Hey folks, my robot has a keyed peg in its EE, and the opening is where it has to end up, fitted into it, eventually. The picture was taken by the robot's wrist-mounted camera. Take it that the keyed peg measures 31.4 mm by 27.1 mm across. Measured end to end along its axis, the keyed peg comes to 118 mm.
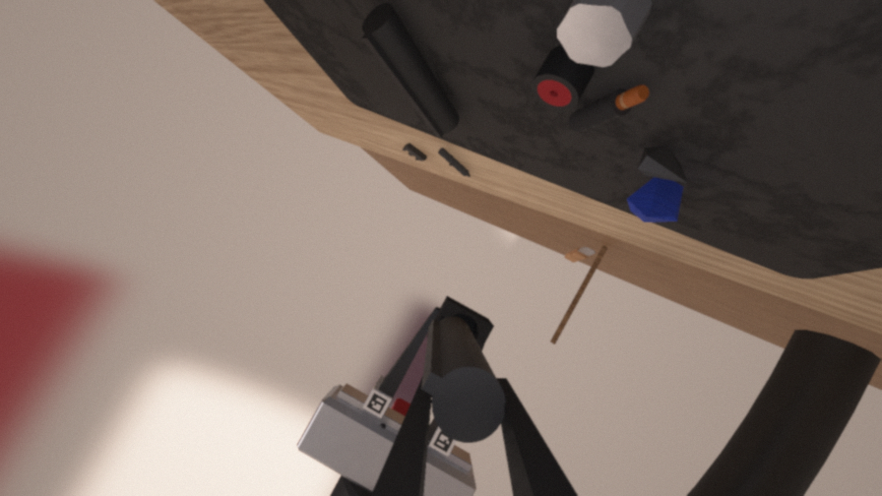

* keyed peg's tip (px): (452, 334)
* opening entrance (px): (460, 331)
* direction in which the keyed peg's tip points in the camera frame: [-0.01, 0.06, 1.00]
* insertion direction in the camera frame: [0.01, 0.04, 1.00]
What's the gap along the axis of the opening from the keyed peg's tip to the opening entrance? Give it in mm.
Can't tell exactly when looking along the axis: roughly 1 to 27 mm. A look from the side would settle it.
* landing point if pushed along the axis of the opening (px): (451, 331)
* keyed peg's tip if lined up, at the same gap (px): (461, 334)
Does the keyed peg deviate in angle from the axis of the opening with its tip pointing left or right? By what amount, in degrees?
1.5 degrees left
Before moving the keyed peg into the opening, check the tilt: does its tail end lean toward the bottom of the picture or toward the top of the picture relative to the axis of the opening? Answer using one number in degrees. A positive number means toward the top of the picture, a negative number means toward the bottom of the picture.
1.2
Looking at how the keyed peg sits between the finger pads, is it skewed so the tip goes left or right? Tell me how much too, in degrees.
2.2 degrees left
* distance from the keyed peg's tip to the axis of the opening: 7 mm
